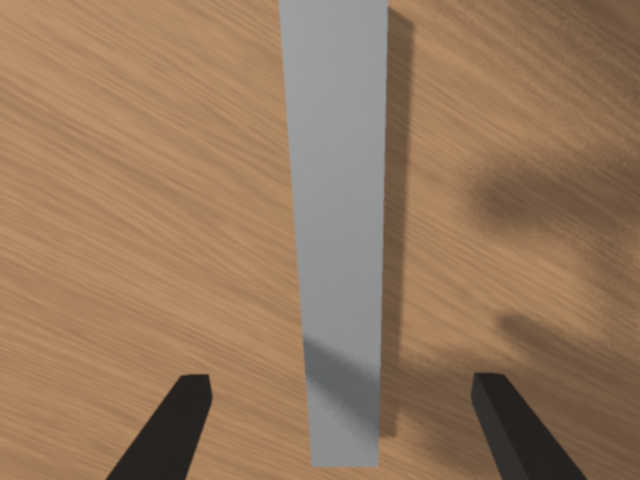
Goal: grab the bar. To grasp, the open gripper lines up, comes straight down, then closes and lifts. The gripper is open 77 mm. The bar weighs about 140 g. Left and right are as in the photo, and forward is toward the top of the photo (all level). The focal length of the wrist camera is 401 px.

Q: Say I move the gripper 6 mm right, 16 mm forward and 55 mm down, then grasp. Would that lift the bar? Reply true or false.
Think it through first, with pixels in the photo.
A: Open fingertips: (259, 257) and (449, 254)
Their height above the table: 11 mm
Way in: clear.
The fingers overlap it by 15 mm from their tips.
Width at the pads: 31 mm
Once gripped, the pads press on it head-on.
Weight: about 140 g
Center of mass: (339, 272), 6 mm horizontally from the middle of where it's gripped
The pads can hold that.
Answer: true
